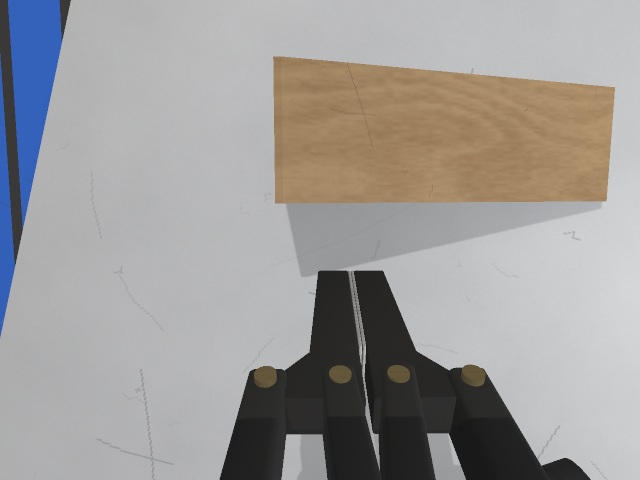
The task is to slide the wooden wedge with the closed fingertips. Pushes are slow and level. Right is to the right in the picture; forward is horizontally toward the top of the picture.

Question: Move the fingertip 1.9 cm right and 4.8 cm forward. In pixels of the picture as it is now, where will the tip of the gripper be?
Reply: (415, 130)

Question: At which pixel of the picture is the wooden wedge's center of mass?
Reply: (407, 142)

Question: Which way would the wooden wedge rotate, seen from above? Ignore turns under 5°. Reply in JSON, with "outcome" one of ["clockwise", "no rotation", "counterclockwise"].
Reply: {"outcome": "no rotation"}
